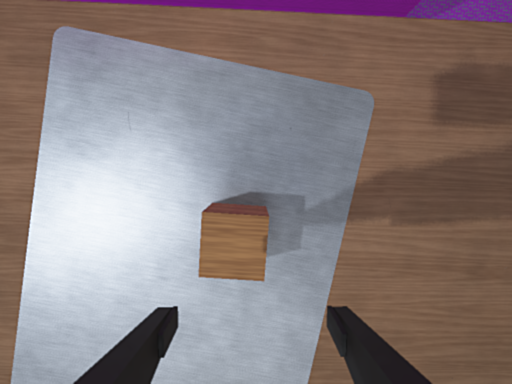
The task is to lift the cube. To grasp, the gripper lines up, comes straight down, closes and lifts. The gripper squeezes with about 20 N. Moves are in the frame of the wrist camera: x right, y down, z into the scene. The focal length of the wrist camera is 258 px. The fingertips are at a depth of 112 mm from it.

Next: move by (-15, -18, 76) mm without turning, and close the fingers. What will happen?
It's held firmly, and lifts cleanly.
